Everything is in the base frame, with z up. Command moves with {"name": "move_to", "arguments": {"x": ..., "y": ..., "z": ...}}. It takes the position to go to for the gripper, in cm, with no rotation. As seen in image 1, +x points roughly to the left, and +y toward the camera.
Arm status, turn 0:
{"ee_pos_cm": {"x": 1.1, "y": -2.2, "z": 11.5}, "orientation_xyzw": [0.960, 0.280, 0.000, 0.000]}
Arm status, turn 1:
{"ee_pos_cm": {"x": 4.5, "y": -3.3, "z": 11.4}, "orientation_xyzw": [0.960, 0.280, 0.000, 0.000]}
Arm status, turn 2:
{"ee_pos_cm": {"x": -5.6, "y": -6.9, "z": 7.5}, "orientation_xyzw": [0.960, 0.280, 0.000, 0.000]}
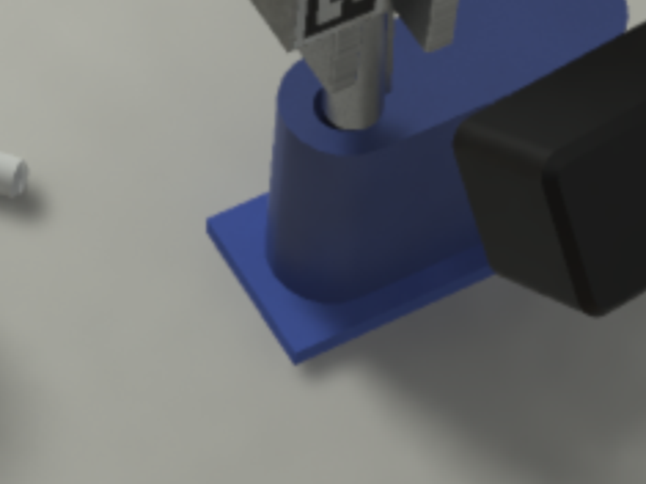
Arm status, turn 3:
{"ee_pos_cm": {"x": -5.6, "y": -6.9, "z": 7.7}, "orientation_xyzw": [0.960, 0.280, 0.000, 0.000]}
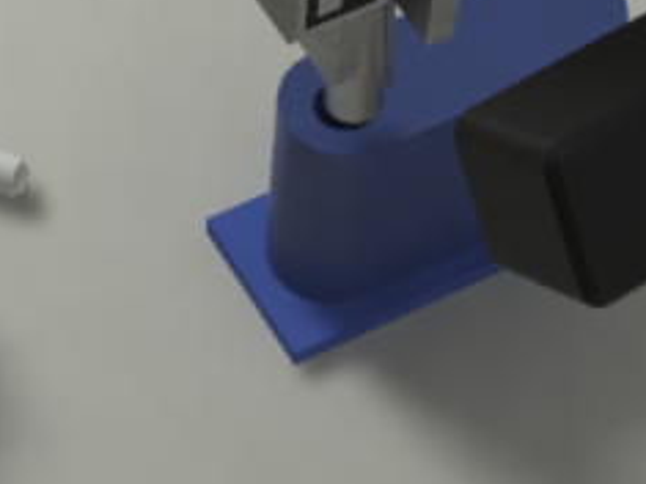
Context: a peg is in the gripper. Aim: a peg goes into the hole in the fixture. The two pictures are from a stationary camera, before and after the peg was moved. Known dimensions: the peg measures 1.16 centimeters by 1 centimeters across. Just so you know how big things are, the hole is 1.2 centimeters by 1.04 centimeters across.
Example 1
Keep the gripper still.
{"name": "move_to", "arguments": {"x": -5.6, "y": -6.9, "z": 7.7}}

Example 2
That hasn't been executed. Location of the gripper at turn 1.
{"x": 4.5, "y": -3.3, "z": 11.4}
